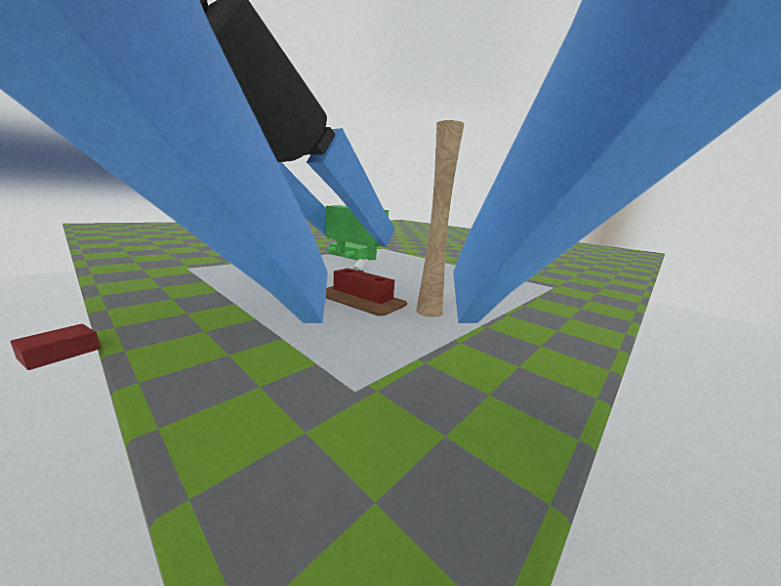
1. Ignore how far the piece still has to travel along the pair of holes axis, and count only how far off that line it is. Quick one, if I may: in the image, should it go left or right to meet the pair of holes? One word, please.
right

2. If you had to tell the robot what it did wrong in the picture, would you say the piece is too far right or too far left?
I'd say it's too far left.

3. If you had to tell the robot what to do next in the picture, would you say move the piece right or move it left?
I'd say move it right.

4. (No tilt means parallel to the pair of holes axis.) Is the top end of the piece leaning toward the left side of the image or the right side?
Left side

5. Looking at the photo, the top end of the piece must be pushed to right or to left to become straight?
right

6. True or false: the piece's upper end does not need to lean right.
false

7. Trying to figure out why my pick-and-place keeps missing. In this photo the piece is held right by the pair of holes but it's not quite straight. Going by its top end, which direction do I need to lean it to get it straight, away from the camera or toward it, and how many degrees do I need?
Away from the camera, 2°
